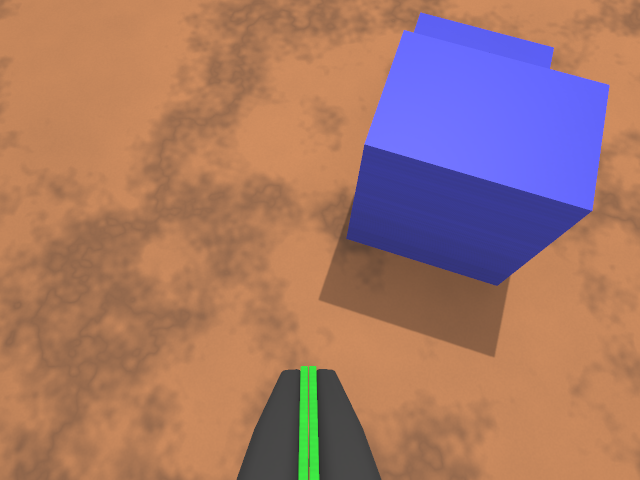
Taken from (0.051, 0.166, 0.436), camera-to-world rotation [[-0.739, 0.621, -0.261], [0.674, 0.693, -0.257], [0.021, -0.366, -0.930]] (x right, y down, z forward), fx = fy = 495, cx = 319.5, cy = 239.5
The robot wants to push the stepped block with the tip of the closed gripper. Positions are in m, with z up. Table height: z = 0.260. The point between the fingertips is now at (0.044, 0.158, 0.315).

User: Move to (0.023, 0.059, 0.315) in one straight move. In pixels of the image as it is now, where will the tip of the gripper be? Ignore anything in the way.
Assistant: (138, 80)

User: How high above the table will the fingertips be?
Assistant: 0.055 m

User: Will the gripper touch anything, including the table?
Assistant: No
